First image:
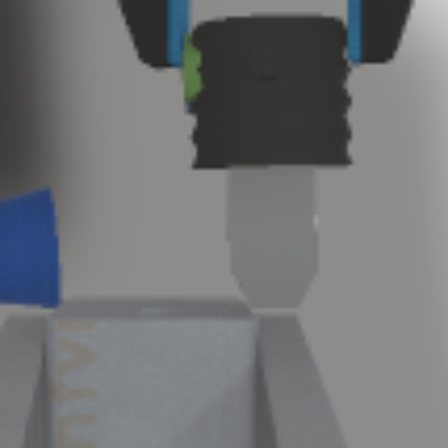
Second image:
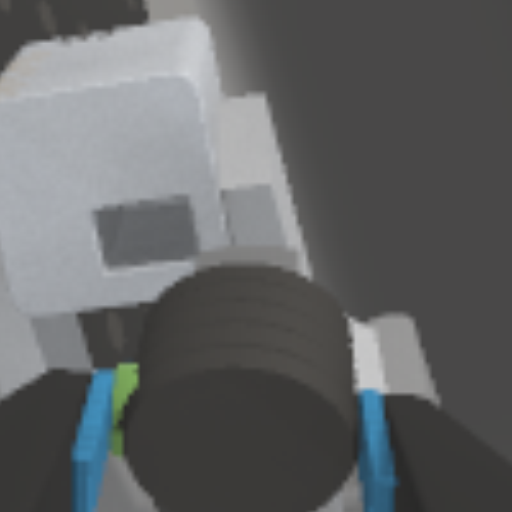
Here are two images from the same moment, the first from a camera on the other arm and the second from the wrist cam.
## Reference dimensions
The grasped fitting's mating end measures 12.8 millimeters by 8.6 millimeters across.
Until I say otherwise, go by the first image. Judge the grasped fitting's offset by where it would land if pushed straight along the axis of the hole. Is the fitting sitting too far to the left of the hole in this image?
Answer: No

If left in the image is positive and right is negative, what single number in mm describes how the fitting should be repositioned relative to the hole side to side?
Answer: +13.8 mm

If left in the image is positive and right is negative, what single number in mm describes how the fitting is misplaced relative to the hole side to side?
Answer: -13.8 mm

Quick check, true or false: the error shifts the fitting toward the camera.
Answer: True

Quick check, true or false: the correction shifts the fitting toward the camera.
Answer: False
